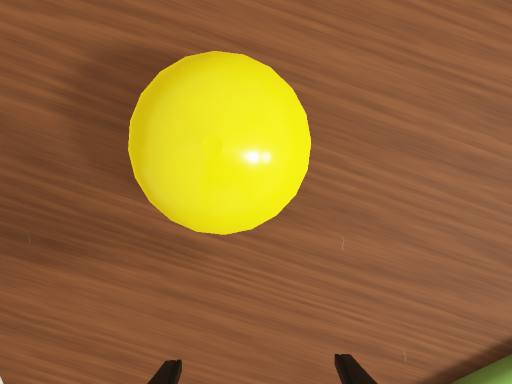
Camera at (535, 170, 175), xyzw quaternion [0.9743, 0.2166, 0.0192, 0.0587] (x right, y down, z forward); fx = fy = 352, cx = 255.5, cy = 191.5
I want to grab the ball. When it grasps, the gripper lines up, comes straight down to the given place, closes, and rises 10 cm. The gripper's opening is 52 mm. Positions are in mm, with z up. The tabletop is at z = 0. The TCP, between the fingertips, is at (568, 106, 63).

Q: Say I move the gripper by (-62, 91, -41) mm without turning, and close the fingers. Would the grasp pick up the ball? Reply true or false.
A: false
